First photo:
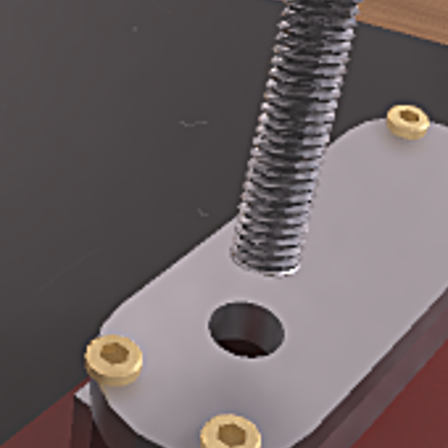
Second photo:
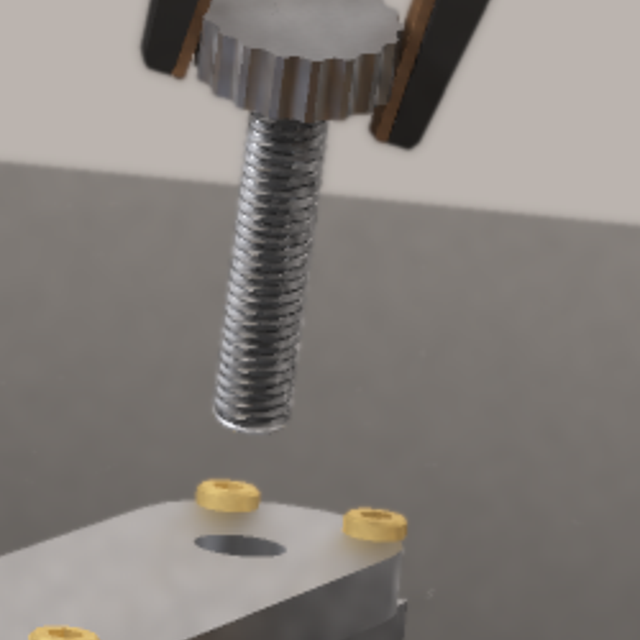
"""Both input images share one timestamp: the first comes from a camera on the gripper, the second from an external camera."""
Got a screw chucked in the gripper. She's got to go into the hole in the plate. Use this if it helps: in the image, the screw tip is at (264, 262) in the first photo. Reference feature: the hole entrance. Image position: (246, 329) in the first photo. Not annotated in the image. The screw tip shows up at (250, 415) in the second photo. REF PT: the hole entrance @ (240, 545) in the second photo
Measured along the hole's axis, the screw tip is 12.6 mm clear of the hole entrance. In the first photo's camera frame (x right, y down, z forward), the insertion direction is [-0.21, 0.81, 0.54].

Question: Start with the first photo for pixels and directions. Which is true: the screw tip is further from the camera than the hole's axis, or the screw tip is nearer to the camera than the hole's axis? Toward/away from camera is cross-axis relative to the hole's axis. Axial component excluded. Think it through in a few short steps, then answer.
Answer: The first photo: tip at (264, 262), hole at (246, 329)
The second photo: tip at (250, 415), hole at (240, 545)
Let g be the gap along the axis, d the offset away from the first photo's camera, and s the offset to the right in the first photo
s ≈ 0.2 mm
In the first photo it looks 7.6 mm out along the axis: 0.7 g + 0.71 d = 7.6
In the second photo it looks 12.7 mm out along the axis: 0.97 g - 0.22 d - 0.01 s = 12.7
Solving: g = 12.7 mm, d = -1.8 mm
Answer: nearer

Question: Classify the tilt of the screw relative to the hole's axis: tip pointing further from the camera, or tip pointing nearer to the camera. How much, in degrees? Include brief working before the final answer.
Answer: If it were straight, the screw would be seen about 48° from end-on
It's seen about 66° from end-on
Its upper end leans 66 - 48 = 18° further from the camera, so its tip points nearer to the camera
Answer: nearer, 18°
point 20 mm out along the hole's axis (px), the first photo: (277, 202)
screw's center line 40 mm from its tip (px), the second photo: (297, 49)
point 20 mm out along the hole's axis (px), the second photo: (259, 345)
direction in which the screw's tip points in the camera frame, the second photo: [-0.12, 0.87, 0.47]
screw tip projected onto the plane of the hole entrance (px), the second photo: (238, 541)
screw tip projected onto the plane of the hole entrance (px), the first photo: (245, 339)

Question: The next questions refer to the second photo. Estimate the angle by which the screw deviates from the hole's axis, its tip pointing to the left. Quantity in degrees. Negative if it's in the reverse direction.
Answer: 1

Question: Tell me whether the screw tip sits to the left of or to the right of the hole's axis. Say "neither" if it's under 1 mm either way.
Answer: neither

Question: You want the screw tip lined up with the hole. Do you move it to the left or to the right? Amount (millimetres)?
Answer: right, 0.2 mm
